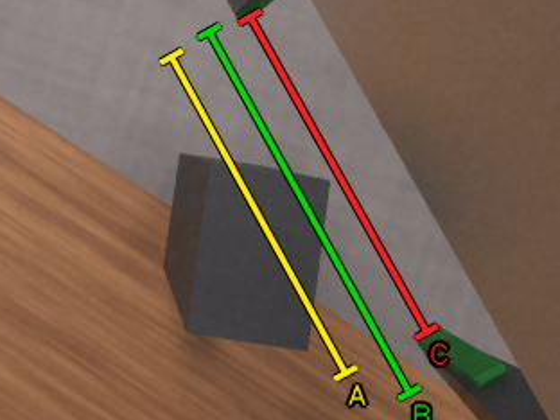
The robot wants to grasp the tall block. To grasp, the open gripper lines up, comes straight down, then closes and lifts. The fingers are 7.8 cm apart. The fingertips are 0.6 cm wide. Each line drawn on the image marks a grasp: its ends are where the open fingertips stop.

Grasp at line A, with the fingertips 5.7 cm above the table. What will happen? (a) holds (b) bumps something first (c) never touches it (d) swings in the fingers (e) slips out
e
